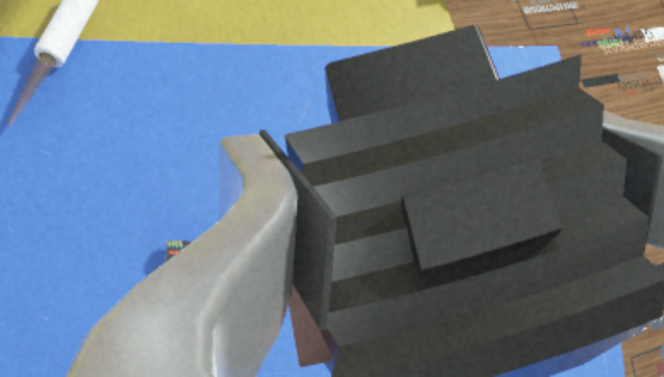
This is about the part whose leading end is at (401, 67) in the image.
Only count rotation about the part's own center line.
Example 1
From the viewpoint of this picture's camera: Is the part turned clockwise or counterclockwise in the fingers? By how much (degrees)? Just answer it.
Counterclockwise, 17°
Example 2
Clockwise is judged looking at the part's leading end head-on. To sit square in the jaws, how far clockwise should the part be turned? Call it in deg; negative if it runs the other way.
-17
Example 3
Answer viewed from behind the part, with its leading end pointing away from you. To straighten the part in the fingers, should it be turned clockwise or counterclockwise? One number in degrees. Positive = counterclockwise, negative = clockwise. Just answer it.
-17
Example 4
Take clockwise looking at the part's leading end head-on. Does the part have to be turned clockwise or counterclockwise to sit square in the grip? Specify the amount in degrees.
Counterclockwise, 17°
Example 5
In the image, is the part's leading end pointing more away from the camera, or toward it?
Away
